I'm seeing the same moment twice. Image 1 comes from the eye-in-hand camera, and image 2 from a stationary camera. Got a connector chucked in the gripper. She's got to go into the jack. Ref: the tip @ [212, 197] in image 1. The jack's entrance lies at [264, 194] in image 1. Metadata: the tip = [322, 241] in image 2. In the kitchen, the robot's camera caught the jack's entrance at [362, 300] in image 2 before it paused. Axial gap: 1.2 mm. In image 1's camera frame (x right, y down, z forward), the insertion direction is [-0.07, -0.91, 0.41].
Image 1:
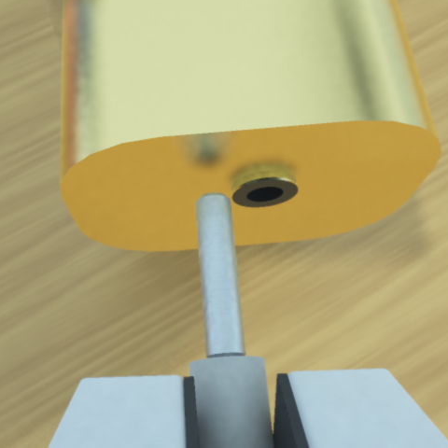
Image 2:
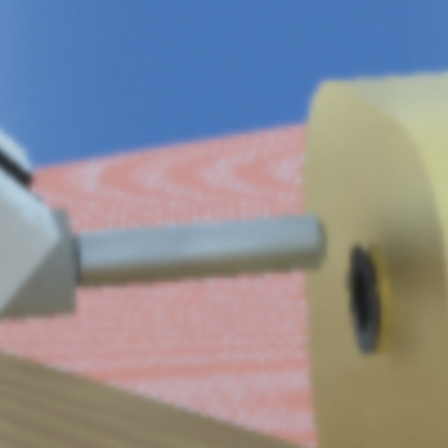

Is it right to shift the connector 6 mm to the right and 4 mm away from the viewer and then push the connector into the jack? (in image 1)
Yes. It's already straight, so go ahead.
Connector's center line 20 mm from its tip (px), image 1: [228, 382]
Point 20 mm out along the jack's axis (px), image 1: [290, 368]
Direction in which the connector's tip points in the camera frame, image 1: [-0.05, -0.91, 0.41]
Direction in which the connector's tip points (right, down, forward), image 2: [0.99, -0.08, 0.14]
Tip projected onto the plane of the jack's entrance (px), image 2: [339, 239]
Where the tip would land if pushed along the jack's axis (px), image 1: [211, 188]
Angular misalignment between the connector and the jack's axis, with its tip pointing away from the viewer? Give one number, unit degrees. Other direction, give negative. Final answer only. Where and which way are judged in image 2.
-1.1
